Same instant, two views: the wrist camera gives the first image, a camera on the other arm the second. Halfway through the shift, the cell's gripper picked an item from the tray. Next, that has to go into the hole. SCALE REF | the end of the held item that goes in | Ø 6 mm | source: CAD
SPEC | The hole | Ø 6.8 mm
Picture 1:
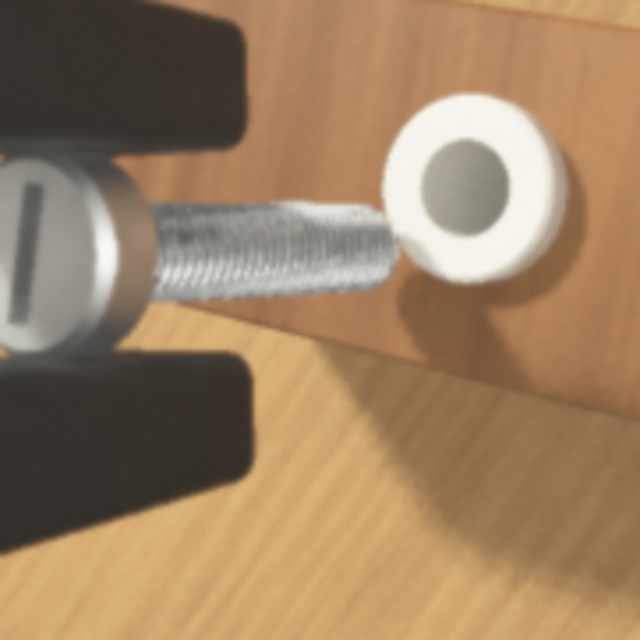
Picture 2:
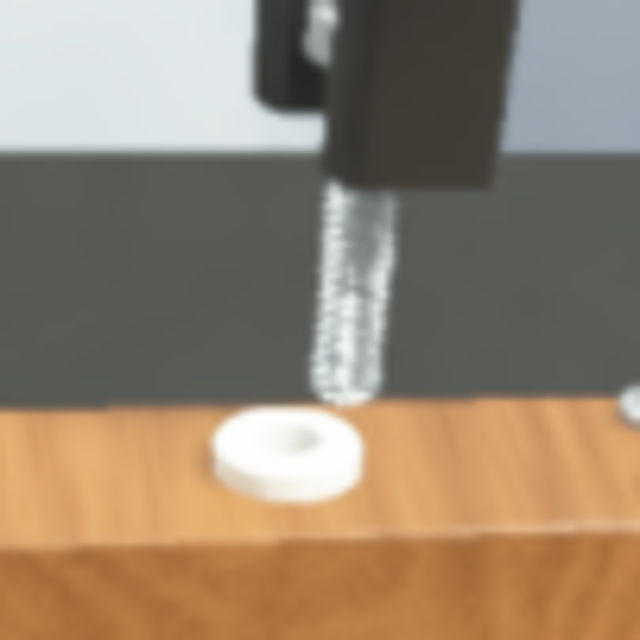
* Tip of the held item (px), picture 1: (363, 248)
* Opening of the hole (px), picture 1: (464, 188)
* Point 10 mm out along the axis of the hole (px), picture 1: (399, 181)
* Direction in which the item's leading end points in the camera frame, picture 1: [0.60, -0.03, 0.80]
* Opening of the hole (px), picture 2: (287, 439)
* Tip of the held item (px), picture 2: (344, 390)
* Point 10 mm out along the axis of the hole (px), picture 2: (288, 333)
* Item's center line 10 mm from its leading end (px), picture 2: (354, 282)
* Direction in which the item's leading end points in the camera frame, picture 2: [-0.10, 0.81, 0.58]
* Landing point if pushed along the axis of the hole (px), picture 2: (343, 411)
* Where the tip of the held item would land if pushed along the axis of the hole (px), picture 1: (377, 248)

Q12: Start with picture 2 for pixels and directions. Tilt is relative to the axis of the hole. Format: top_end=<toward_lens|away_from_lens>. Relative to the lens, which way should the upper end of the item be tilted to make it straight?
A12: top_end=toward_lens

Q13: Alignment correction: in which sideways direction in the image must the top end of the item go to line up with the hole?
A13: Left

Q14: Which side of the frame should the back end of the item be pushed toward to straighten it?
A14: Left

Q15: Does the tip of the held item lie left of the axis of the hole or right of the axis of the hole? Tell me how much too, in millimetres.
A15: 5.0 mm right

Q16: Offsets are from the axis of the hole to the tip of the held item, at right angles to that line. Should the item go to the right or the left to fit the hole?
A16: It should go to the left.

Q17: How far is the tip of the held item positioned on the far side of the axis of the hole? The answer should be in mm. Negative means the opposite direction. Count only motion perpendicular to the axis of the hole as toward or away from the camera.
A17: +6.0

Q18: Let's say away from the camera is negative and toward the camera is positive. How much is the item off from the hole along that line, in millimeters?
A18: -6.0 mm
